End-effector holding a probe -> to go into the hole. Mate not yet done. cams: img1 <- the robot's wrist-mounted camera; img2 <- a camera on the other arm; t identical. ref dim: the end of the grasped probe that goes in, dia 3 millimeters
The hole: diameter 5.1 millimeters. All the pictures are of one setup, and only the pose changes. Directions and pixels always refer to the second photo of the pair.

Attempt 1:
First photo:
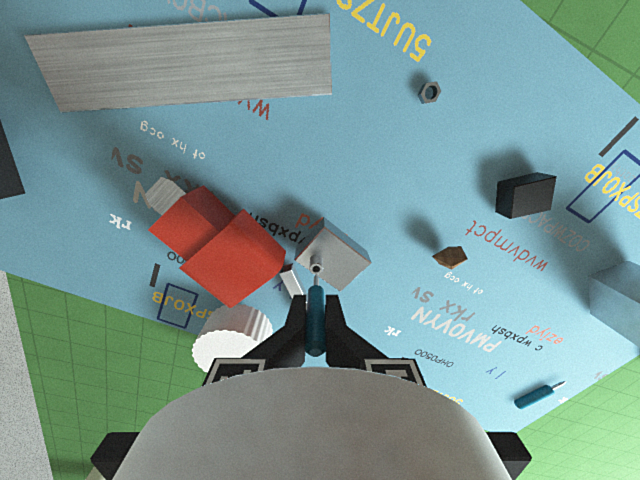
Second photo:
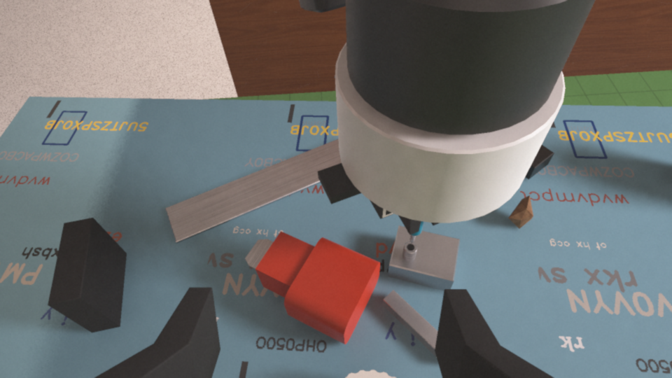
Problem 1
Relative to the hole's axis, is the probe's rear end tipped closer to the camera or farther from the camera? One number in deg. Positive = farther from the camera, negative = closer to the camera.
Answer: 0
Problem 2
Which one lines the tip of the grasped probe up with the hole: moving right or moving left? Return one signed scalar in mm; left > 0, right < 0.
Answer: 0.0

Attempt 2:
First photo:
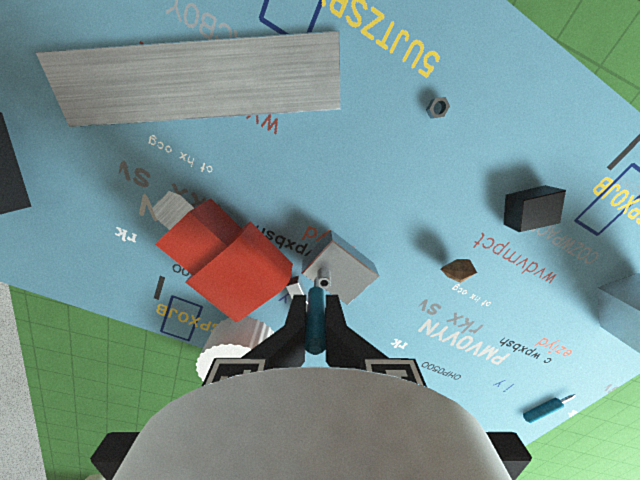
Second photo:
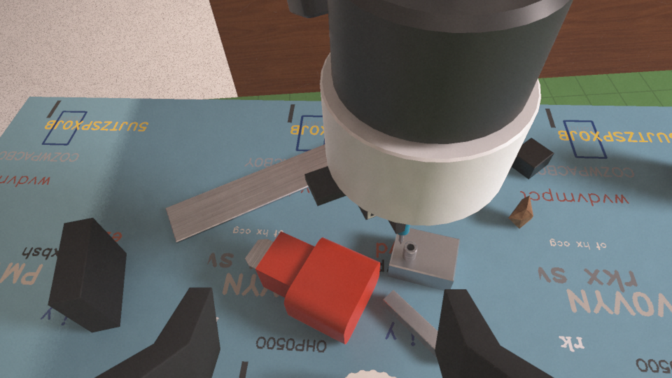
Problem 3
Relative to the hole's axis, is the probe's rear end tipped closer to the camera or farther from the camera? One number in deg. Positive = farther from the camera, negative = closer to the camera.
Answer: +2
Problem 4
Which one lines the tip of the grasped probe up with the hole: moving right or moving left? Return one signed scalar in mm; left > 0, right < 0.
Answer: -6.6

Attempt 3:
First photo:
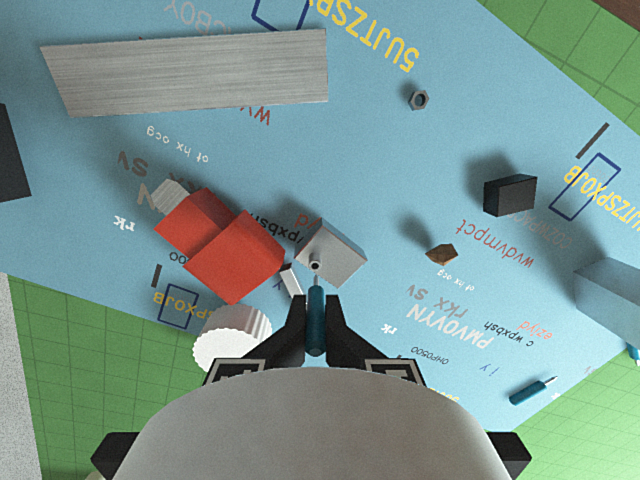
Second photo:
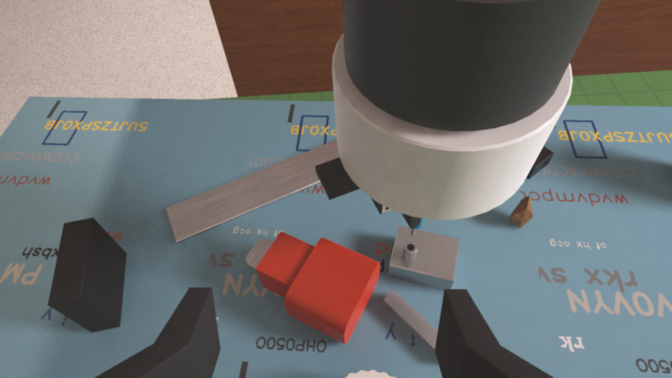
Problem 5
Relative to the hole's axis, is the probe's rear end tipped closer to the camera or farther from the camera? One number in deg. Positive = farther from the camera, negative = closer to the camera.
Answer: -2
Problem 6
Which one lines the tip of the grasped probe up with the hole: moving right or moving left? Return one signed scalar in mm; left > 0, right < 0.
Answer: -0.4

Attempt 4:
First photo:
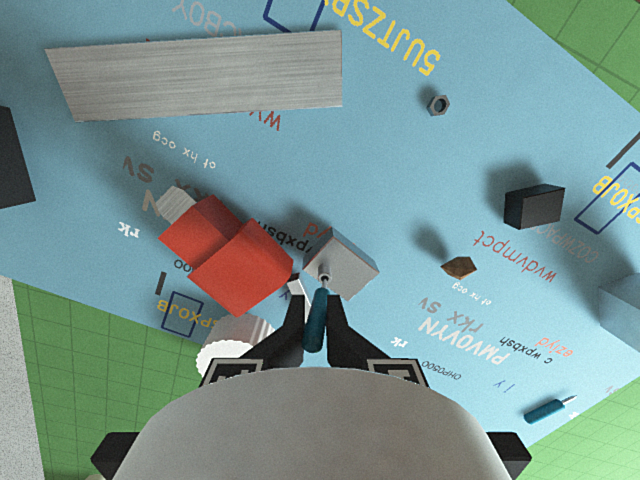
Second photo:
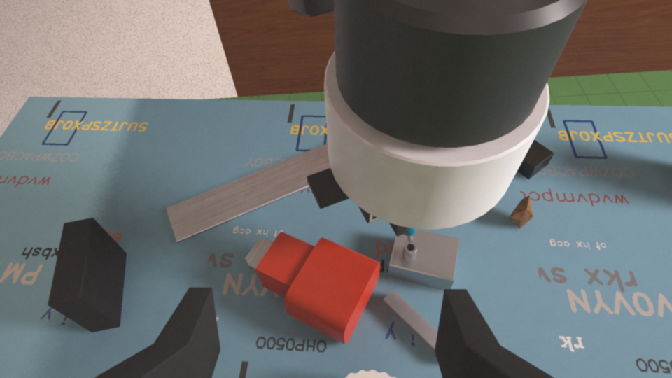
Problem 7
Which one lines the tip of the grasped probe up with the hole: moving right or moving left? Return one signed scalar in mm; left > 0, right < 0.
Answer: -0.5
